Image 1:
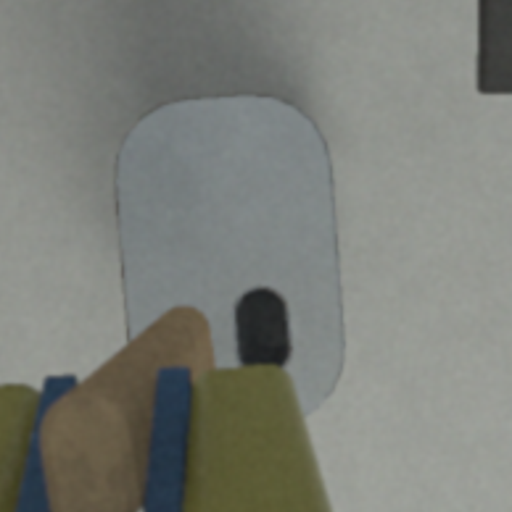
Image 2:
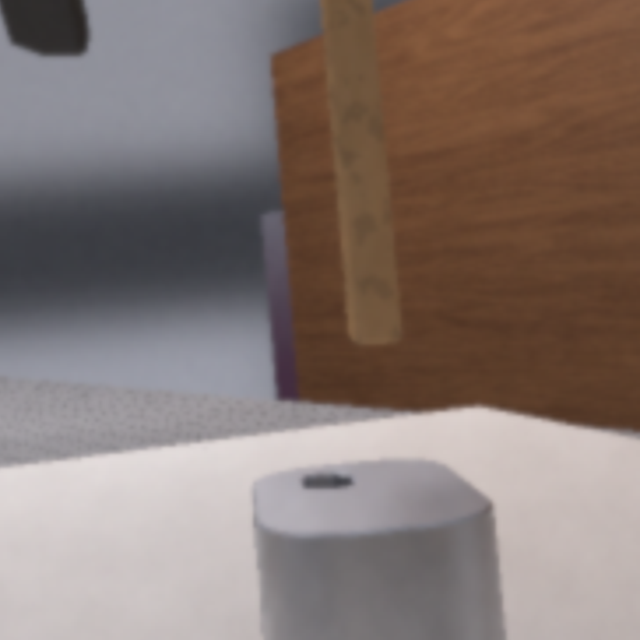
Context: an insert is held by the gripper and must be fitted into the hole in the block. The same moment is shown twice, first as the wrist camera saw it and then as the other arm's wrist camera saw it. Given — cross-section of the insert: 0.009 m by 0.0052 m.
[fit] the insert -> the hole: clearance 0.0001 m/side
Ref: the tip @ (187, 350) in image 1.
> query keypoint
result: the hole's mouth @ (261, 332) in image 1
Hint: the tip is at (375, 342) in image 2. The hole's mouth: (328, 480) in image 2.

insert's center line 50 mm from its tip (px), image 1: (133, 415)
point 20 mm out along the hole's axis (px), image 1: (254, 349)
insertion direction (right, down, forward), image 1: [0.00, -0.08, 1.00]
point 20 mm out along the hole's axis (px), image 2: (313, 302)
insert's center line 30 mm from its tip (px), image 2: (352, 80)
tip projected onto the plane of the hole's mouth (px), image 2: (387, 474)
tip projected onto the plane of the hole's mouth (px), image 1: (197, 337)
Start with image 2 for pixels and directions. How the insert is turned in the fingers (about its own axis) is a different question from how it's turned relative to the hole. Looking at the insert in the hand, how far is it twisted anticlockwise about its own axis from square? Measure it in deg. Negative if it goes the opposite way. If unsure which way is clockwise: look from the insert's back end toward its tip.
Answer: 4
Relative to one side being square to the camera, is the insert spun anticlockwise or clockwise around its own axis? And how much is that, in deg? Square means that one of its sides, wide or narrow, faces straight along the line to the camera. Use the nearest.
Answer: anticlockwise, 12 degrees
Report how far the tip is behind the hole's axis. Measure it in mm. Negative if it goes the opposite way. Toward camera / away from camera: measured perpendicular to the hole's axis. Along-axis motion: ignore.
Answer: 1
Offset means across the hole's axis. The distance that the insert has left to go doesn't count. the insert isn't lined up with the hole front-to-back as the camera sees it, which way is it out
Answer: back, away from the camera
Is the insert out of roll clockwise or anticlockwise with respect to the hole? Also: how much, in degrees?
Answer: anticlockwise, 4 degrees
